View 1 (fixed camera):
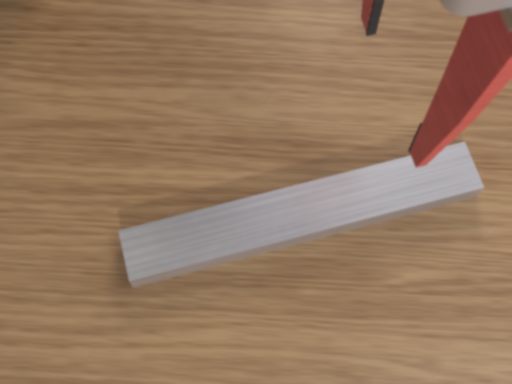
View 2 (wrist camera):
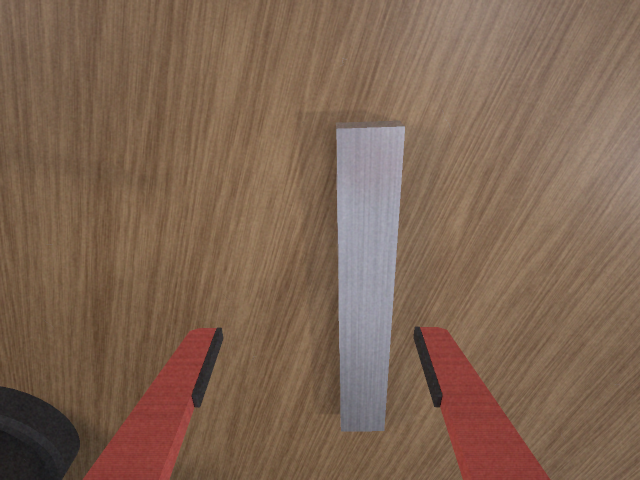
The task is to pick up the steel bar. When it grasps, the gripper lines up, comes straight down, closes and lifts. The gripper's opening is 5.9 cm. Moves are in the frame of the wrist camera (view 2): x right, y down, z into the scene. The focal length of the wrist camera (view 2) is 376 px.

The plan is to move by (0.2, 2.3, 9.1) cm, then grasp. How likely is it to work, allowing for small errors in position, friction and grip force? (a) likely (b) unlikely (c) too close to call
b

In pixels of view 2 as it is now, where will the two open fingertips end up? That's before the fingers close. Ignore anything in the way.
(270, 333) and (376, 333)

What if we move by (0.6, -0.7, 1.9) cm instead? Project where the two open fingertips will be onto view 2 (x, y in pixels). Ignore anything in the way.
(254, 299) and (418, 298)
